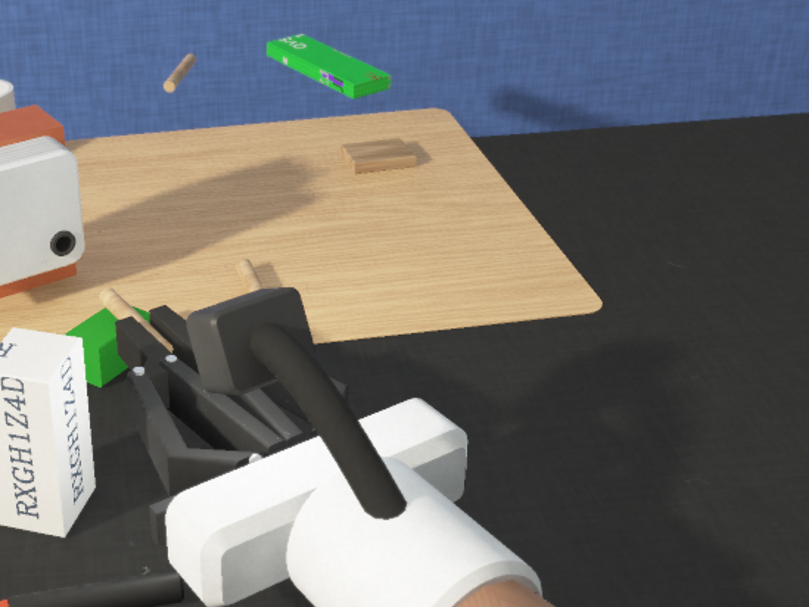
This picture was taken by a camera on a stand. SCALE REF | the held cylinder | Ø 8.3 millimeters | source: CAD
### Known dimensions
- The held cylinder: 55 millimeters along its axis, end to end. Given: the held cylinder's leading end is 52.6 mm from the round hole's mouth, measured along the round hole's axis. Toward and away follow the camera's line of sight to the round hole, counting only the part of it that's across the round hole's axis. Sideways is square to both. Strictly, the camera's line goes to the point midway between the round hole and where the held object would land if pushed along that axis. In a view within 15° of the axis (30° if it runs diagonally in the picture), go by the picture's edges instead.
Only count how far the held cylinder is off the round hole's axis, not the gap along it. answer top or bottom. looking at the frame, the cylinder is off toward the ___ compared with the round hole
bottom
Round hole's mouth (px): [64, 244]
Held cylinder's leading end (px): [107, 296]
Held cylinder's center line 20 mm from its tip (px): [127, 315]
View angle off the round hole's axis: 35°
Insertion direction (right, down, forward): [-0.52, -0.38, 0.77]
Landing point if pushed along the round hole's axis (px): [59, 250]
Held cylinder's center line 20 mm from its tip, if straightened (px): [127, 315]
